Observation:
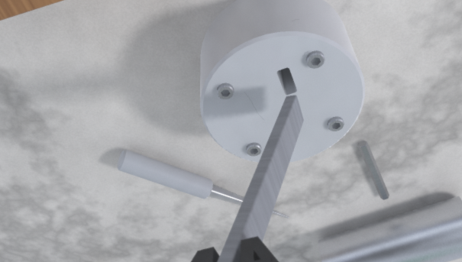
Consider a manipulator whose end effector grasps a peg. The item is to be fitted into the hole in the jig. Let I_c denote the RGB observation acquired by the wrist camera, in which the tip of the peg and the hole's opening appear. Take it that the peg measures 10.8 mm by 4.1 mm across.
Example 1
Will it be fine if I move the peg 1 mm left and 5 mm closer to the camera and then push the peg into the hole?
Not yet. Swing the peg's rear end 17° right and 10° farther from the camera, pivoting on its tip. Then make that move, and push it straight in.
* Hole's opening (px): (287,81)
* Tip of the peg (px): (294,109)
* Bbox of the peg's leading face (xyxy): [285, 94, 304, 123]
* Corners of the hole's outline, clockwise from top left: (276,71), (288,66), (297,91), (285,95)
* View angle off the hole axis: 36°
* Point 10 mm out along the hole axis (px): (290,98)
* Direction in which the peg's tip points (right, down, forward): [0.33, -0.62, 0.72]
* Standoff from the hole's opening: 10 mm
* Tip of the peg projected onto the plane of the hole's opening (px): (291,92)
